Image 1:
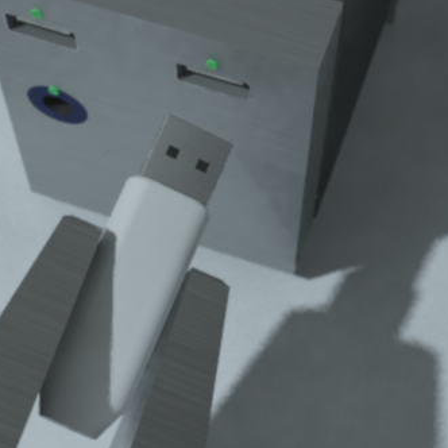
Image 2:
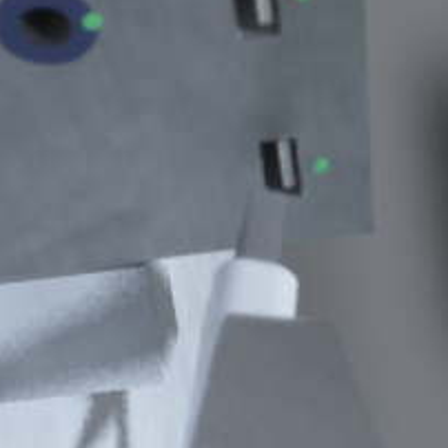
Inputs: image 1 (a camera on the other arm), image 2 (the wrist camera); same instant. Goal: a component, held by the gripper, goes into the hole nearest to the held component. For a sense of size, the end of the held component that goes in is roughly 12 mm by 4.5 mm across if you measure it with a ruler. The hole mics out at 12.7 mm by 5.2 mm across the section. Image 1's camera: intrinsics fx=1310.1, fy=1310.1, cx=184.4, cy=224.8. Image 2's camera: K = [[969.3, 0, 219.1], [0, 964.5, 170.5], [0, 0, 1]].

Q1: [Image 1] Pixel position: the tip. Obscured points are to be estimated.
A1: (198, 131)

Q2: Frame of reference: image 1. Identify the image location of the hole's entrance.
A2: (212, 81)

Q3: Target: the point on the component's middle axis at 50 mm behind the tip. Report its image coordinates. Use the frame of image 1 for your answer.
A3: (73, 412)

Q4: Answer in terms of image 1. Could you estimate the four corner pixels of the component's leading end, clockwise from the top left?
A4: (167, 112), (234, 144), (228, 150), (163, 119)

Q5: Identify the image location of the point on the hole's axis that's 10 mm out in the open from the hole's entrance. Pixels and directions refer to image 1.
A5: (192, 131)

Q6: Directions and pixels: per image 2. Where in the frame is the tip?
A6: (260, 219)

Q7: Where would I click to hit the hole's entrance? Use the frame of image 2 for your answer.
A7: (280, 169)

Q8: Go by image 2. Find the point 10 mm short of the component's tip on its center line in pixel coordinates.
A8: (252, 280)

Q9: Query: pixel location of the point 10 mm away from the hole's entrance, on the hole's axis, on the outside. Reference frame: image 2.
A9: (287, 228)

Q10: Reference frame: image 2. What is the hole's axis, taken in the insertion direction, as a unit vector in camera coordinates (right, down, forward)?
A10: [-0.05, -0.76, 0.65]

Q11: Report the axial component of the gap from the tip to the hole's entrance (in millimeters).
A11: 7.9 mm

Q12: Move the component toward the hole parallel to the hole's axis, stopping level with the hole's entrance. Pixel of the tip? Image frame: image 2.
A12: (256, 173)

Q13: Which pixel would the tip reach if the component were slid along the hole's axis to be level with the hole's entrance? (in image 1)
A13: (214, 92)

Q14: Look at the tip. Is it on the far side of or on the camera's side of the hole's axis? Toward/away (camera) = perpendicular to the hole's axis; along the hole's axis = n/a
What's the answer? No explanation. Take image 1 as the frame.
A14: far side

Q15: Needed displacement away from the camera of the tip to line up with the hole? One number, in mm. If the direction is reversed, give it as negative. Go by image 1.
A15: -3.3

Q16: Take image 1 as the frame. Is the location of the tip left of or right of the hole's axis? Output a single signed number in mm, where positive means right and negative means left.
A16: 0.9

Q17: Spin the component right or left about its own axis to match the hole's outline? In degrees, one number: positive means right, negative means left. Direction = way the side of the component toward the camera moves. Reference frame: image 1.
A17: -17

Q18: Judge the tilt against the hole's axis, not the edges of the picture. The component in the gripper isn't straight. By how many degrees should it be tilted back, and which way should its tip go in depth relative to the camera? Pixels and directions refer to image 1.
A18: 10°, tip away from the camera

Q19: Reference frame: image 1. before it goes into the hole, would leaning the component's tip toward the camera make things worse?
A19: yes

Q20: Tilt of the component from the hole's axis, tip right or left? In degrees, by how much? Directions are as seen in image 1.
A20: right, 2°

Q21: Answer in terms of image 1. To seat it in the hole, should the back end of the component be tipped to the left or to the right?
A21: right

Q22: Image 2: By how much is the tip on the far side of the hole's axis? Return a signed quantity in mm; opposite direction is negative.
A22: 0.4

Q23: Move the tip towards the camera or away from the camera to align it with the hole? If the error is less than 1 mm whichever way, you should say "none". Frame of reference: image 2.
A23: none

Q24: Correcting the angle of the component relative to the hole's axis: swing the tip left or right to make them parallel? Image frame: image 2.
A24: left

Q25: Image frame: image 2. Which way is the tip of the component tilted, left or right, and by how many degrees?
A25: Right, 10 degrees
